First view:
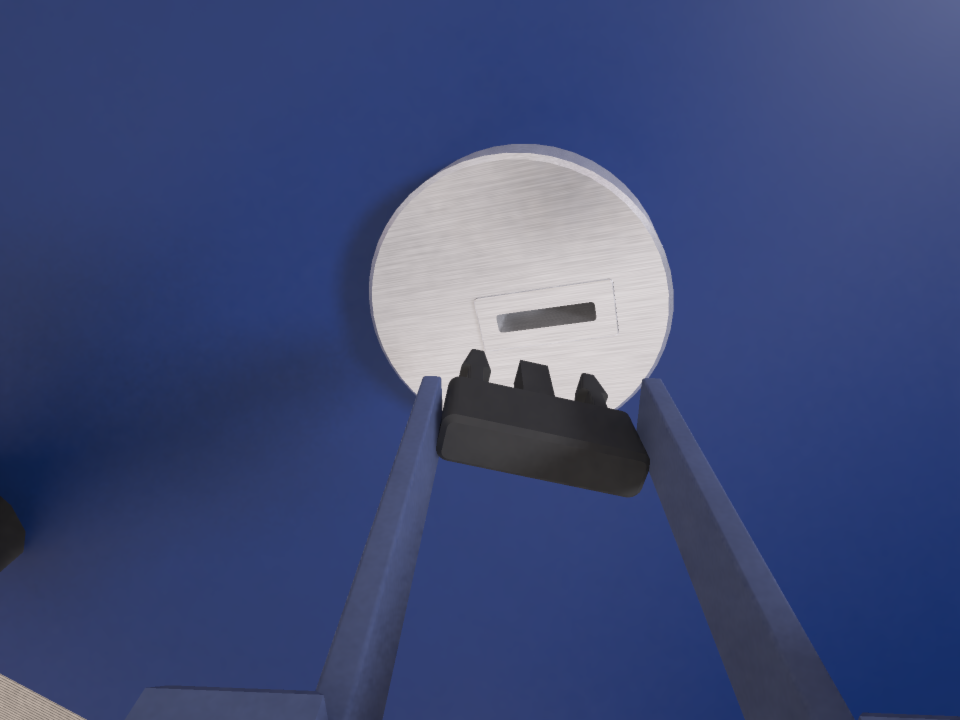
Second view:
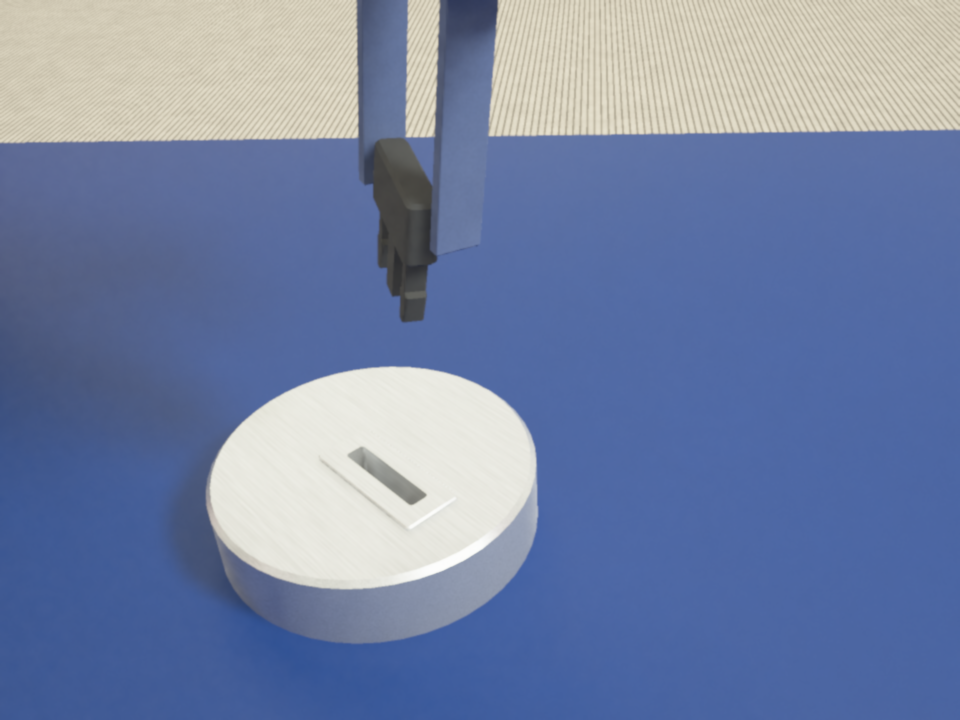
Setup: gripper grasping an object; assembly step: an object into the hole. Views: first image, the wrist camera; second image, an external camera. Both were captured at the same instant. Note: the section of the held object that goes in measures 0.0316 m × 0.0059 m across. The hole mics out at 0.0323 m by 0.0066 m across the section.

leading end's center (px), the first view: (530, 373)
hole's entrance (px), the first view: (545, 317)
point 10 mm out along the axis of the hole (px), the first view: (543, 330)
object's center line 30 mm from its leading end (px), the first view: (541, 440)
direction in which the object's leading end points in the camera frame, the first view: [0.02, -0.37, 0.93]
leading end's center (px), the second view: (399, 290)
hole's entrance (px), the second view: (385, 474)
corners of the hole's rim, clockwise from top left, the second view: (345, 455), (362, 445), (428, 495), (411, 506)
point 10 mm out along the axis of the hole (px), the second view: (382, 449)
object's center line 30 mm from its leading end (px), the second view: (405, 191)
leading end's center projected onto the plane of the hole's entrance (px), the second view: (419, 459)
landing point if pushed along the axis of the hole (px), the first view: (545, 284)
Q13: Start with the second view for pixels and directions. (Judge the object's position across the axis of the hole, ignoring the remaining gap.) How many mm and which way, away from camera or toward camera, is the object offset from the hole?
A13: 4.7 mm away from the camera.
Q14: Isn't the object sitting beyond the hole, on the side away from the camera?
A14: Yes
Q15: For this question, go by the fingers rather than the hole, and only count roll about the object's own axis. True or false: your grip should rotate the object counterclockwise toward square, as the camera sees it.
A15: True
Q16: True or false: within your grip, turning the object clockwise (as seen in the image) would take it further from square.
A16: True
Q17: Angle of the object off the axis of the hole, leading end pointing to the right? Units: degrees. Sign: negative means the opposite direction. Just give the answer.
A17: -8
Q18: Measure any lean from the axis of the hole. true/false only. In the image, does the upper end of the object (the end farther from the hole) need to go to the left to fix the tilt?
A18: true
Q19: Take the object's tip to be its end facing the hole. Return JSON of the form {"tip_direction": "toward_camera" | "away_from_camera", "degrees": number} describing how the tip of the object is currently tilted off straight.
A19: {"tip_direction": "away_from_camera", "degrees": 5}
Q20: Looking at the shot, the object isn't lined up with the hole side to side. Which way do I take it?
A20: Left
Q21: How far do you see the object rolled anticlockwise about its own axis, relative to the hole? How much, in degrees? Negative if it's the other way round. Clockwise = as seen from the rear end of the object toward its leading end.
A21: -24
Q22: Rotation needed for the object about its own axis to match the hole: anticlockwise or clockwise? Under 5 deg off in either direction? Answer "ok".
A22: anticlockwise
